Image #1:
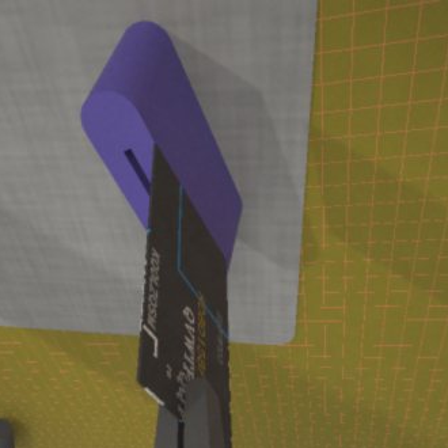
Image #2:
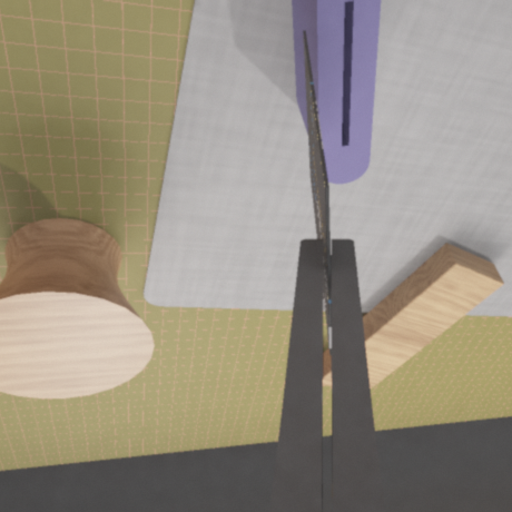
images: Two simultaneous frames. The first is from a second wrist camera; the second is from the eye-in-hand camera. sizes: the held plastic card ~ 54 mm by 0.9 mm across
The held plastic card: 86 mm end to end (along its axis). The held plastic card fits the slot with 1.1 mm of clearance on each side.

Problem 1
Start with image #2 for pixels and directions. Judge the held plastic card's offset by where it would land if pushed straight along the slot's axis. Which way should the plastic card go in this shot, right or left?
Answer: It should go right.

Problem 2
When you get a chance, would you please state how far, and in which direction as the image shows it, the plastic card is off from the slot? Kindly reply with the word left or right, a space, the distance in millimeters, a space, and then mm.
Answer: left 16.1 mm

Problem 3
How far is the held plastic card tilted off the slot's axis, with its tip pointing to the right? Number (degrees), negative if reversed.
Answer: 5.0

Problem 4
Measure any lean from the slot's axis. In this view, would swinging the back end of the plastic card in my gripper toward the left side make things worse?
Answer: Yes

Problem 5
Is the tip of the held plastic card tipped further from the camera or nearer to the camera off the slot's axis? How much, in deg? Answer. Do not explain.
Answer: 9.7 deg further
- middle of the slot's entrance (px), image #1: [166, 218]
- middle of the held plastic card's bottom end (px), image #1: [194, 208]
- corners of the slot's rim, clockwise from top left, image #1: [123, 151], [130, 148], [201, 273], [195, 274]
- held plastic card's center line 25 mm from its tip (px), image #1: [193, 261]
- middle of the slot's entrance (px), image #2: [347, 81]
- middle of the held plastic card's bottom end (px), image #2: [308, 109]
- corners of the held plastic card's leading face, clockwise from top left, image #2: [303, 34], [305, 34], [312, 172], [309, 173]
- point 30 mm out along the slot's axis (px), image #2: [369, 132]
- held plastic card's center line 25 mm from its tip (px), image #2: [312, 147]
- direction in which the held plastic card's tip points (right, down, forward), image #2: [-0.08, -0.67, 0.74]
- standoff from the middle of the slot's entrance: 6.9 mm
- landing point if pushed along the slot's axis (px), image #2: [304, 98]
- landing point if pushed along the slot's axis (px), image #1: [197, 196]

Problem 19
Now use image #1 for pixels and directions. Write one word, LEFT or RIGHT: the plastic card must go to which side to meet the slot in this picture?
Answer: LEFT

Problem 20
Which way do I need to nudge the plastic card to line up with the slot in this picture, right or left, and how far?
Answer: Left, 8.3 mm
